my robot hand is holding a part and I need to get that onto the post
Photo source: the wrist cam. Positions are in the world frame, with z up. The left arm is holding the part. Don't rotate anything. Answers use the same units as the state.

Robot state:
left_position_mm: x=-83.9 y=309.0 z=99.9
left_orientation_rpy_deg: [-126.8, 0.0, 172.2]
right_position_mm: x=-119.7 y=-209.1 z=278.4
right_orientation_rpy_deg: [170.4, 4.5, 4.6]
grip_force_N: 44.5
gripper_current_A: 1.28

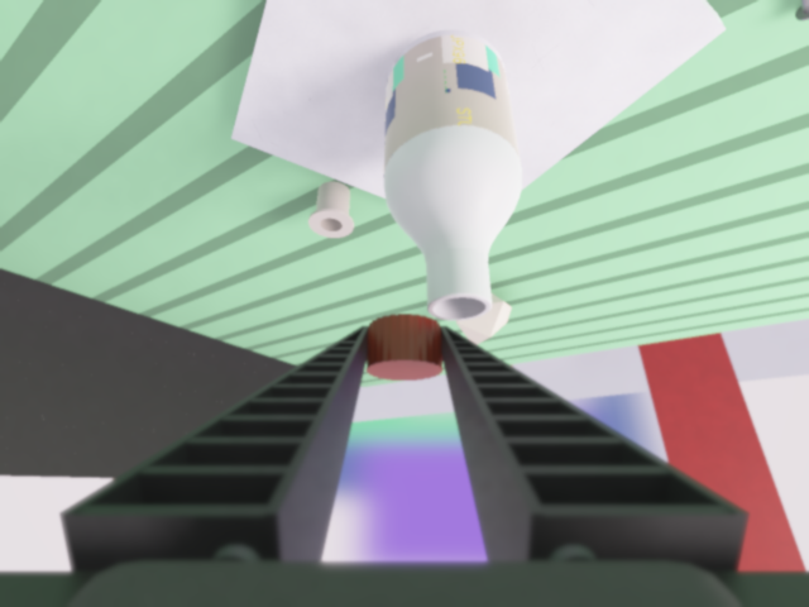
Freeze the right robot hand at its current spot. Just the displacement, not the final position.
x=0.0 y=0.0 z=0.0
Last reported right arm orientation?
[170.4, 4.5, 4.6]
